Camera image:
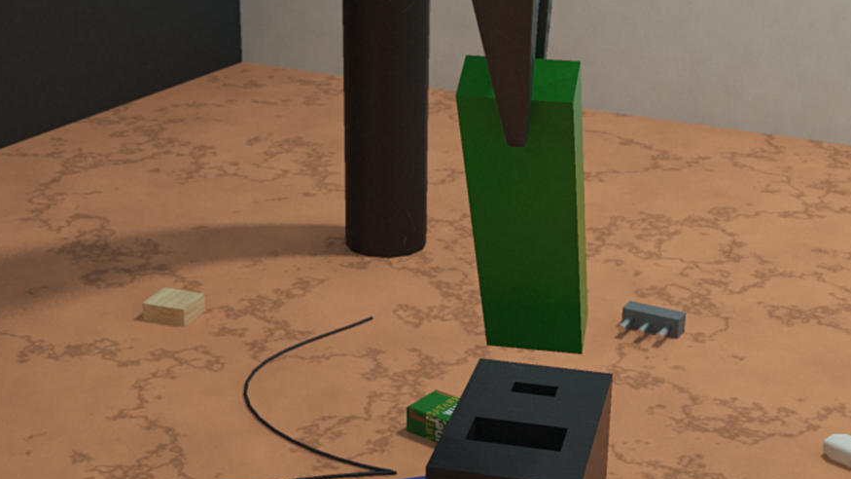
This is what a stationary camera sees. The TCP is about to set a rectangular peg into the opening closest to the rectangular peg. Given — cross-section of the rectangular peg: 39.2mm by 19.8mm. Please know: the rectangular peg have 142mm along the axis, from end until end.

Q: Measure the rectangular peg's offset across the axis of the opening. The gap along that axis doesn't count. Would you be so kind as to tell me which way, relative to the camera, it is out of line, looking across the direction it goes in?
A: Away from the camera

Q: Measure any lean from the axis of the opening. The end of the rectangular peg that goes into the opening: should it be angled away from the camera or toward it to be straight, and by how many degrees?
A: Toward the camera, 30°

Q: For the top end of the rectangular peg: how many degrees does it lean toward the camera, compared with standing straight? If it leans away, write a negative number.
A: +30°

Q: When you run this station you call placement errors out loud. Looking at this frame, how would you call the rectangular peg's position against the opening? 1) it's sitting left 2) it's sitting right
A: 2

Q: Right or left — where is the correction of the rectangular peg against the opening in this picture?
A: Left

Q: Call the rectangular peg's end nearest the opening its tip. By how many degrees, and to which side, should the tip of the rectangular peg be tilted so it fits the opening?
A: 4° to the left

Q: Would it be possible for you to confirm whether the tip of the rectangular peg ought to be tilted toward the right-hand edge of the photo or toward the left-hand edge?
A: It ought to be tilted toward the left-hand edge.
